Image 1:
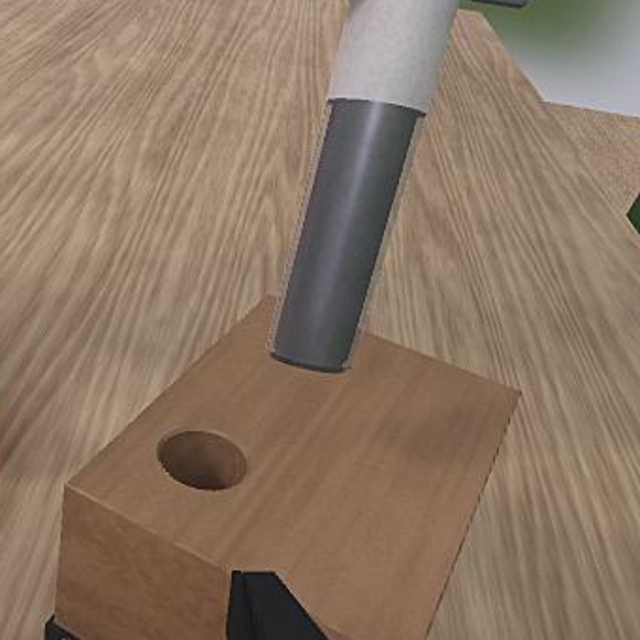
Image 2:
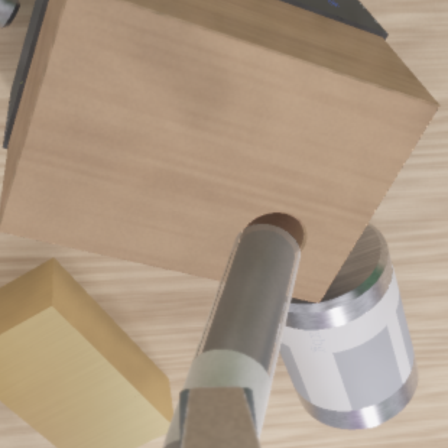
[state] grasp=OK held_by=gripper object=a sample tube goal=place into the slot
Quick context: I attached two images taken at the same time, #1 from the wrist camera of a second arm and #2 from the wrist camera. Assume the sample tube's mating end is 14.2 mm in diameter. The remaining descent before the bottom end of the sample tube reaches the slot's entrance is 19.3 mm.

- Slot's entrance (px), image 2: (272, 240)
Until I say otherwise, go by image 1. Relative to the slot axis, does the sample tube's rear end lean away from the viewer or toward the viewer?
Away
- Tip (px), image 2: (267, 248)
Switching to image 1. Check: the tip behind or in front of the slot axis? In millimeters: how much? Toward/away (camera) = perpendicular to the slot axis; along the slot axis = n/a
Behind, 7.5 mm
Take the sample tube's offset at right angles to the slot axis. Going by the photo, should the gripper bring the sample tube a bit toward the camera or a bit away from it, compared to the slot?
A bit toward the camera, 7.5 mm.
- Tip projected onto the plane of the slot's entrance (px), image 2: (250, 198)
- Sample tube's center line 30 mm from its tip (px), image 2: (238, 348)
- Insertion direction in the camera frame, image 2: [-0.12, -0.59, 0.80]
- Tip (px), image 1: (307, 362)
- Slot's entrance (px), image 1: (204, 456)
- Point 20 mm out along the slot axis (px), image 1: (227, 363)
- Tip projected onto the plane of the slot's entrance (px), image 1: (277, 450)
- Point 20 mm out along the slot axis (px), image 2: (291, 295)
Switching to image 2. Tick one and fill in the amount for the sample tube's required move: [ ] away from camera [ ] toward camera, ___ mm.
Away from camera, 14.1 mm
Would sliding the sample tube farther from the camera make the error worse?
No
